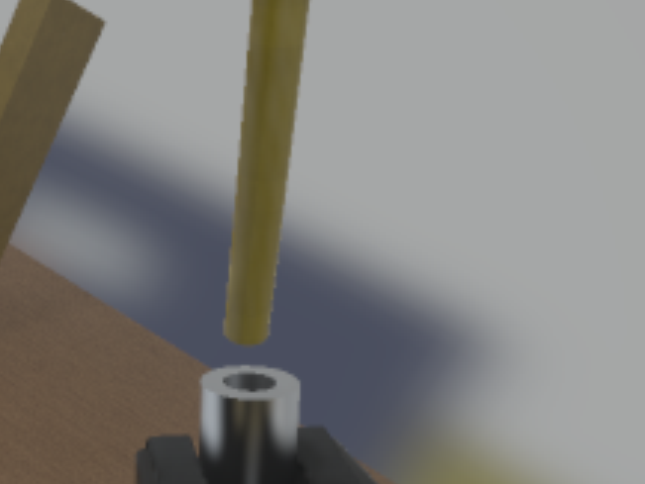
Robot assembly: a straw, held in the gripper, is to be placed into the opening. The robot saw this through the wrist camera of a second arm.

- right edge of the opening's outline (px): [277, 382]
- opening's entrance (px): [249, 381]
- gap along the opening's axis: 7.6 mm
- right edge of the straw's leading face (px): [268, 334]
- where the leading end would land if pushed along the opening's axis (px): [244, 392]
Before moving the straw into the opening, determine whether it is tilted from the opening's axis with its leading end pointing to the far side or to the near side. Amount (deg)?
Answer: far side, 20°
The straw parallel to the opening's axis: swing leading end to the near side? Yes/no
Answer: yes
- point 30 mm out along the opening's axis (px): [258, 136]
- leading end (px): [246, 332]
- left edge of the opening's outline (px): [222, 380]
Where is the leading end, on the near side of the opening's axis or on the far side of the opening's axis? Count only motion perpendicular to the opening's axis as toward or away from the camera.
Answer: near side
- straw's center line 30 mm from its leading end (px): [271, 84]
